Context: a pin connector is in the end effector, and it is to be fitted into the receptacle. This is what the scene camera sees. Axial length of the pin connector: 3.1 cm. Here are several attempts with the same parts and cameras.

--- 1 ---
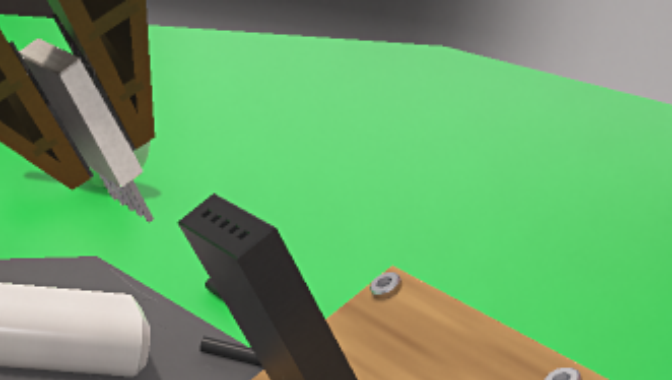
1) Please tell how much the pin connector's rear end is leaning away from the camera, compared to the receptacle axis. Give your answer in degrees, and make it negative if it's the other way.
0.4
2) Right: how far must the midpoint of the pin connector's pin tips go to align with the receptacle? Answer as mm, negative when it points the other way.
12.5
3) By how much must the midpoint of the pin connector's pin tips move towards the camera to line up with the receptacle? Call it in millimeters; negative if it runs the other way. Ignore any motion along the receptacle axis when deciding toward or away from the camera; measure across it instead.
-7.3
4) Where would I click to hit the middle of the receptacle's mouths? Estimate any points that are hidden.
[224, 223]
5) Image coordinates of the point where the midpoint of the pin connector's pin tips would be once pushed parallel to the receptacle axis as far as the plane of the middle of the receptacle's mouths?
[175, 277]

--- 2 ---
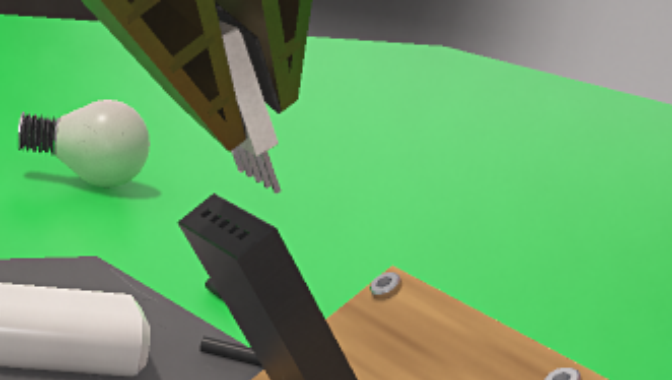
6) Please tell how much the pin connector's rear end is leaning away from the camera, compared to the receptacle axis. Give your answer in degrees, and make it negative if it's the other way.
2.6
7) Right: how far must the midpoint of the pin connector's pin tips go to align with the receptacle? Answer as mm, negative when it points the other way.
-9.2
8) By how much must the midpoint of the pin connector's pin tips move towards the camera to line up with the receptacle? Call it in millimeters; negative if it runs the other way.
2.3
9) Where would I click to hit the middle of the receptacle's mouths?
[224, 223]
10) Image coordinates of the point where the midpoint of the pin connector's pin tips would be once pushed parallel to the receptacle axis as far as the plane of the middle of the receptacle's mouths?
[265, 192]

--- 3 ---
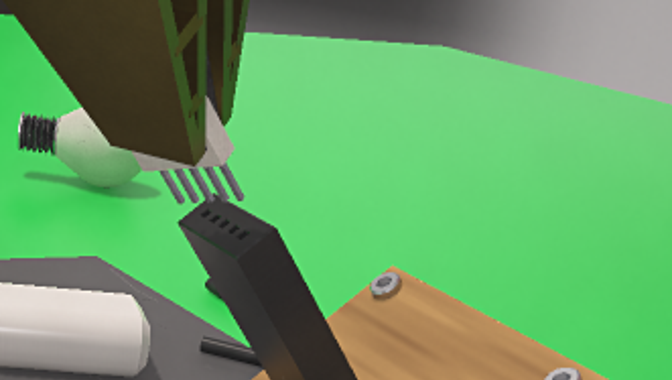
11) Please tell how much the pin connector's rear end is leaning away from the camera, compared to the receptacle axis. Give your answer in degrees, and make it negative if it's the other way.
0.0
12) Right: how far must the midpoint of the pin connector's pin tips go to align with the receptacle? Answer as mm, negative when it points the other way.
0.0
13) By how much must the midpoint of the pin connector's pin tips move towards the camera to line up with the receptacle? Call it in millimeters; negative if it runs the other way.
0.2
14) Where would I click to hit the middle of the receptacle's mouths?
[224, 223]
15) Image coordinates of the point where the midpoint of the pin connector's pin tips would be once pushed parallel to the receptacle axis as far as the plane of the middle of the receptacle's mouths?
[223, 223]

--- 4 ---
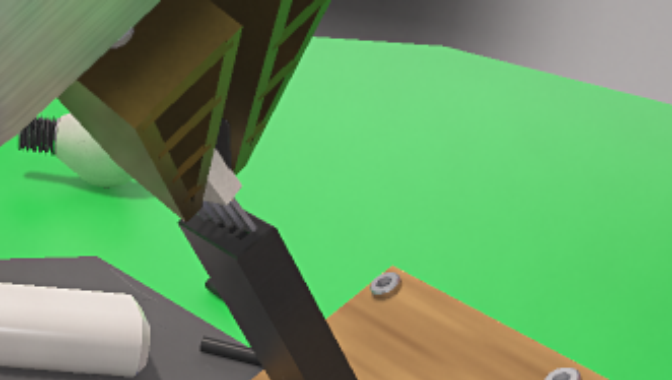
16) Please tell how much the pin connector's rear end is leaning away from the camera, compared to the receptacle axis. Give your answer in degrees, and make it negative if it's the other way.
-2.9
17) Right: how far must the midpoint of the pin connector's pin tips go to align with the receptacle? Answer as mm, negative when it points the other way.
-0.7
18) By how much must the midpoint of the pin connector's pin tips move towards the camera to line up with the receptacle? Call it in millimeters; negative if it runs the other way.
-2.2
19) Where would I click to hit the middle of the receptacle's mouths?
[224, 223]
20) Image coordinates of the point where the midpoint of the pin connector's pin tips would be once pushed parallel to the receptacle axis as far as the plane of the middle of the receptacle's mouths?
[230, 227]
